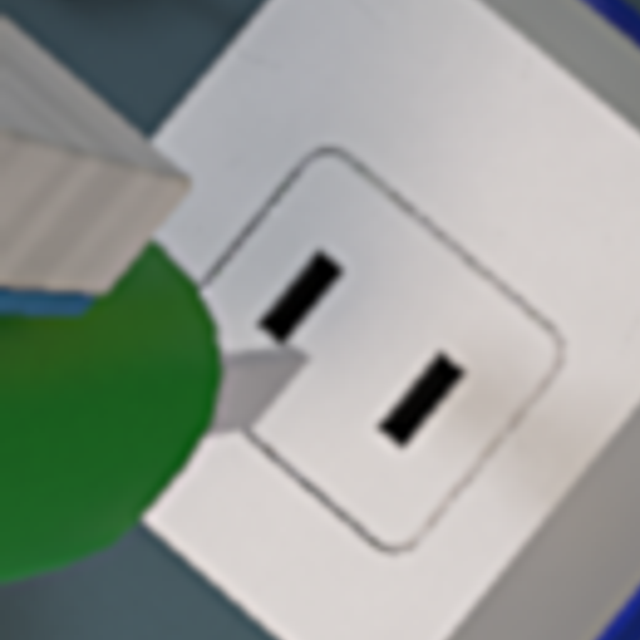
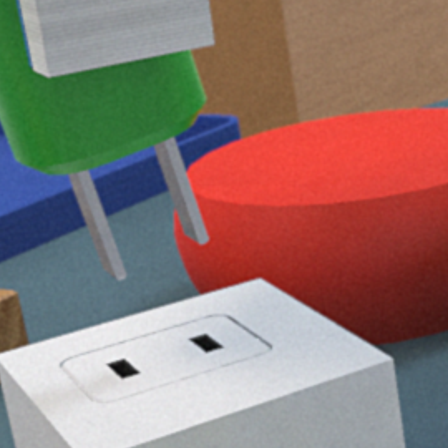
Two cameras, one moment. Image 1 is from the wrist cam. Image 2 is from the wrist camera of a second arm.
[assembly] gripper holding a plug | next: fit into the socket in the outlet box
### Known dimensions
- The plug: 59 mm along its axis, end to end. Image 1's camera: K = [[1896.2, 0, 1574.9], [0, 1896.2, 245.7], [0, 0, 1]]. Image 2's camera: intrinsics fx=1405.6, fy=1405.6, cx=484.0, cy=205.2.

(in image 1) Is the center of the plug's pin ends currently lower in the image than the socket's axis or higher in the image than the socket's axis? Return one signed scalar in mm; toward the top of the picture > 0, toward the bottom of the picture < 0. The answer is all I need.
1
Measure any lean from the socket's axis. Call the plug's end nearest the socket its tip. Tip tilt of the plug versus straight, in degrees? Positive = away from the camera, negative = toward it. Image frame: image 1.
+7°
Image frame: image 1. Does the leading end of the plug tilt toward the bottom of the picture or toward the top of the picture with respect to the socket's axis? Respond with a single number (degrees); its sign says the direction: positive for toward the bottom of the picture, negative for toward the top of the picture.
-5
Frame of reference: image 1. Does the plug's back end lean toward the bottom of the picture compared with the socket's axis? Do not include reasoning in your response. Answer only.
yes
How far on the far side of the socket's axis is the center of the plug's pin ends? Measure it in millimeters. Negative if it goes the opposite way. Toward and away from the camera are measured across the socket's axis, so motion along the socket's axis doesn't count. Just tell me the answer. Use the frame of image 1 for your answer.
1
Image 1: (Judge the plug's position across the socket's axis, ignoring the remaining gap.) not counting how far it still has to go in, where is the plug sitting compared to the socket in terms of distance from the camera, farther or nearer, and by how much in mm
farther, 1 mm
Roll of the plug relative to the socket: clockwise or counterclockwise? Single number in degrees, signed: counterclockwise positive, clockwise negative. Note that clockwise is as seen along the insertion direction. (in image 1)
0
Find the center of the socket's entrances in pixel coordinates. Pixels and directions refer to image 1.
[360, 348]
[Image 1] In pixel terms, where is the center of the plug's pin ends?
[200, 329]
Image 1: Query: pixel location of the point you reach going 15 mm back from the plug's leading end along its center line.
[44, 344]
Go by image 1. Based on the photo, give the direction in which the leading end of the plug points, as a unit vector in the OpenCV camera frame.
[-0.08, -0.02, 1.00]
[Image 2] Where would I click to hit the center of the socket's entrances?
[165, 355]
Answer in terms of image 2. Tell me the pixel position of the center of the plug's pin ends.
[157, 256]
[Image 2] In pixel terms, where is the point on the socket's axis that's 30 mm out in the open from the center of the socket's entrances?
[127, 158]
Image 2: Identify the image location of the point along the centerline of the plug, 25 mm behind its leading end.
[99, 94]
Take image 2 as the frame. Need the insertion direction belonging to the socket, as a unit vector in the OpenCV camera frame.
[0.11, 0.95, 0.29]
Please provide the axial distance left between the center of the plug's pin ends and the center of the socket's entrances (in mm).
15 mm
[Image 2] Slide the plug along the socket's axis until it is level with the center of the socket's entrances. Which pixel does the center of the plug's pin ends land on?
[175, 352]
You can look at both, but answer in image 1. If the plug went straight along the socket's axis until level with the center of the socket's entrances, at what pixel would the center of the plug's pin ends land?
[347, 335]
